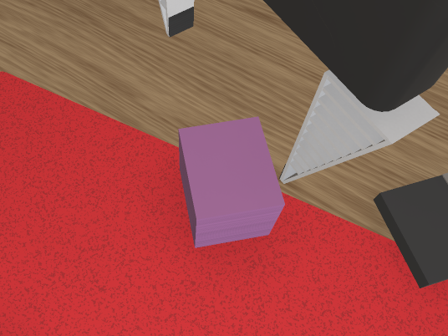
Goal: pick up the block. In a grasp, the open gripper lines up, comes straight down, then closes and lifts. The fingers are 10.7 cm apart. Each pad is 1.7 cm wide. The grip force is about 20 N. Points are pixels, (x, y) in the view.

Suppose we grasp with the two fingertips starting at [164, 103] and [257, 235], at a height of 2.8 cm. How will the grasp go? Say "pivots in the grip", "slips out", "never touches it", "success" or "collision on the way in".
success
